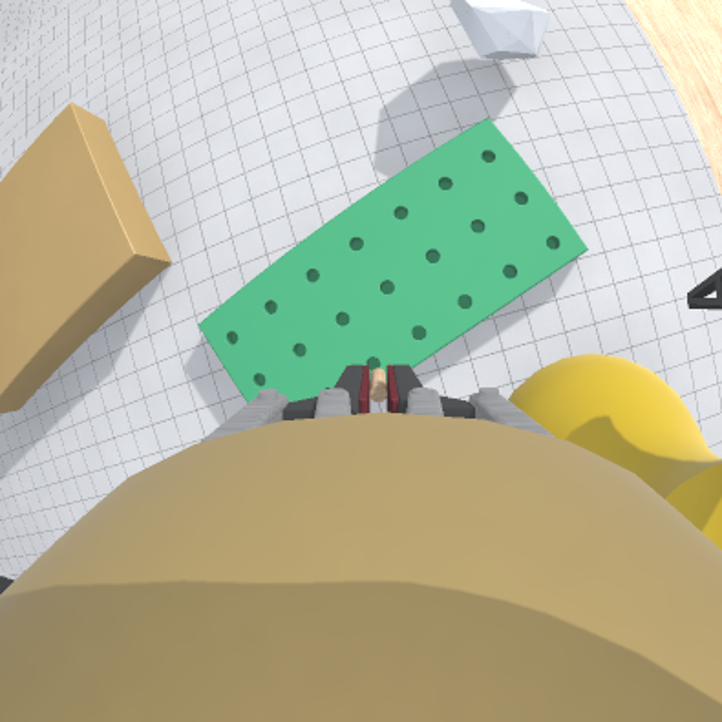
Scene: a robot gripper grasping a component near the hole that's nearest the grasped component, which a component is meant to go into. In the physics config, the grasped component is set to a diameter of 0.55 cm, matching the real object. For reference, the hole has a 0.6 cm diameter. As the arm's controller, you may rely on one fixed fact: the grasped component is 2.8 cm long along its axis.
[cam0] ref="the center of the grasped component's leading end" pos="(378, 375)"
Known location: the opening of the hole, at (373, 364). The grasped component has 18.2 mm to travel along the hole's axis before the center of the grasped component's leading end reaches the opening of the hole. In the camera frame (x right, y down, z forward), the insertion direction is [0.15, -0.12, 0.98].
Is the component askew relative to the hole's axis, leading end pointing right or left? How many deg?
left, 7 deg
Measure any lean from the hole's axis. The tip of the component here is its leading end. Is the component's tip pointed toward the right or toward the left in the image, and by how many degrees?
Toward the left, 7°
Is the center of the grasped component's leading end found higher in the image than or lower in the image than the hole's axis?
lower
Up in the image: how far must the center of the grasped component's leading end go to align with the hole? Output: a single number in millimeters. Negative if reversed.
3.0
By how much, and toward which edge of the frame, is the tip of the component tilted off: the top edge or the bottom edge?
7° toward the top edge
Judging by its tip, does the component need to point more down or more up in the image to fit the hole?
down
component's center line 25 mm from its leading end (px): (378, 391)
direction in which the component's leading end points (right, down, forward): [0.02, -0.25, 0.97]
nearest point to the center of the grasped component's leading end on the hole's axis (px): (366, 367)
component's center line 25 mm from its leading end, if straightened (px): (368, 381)
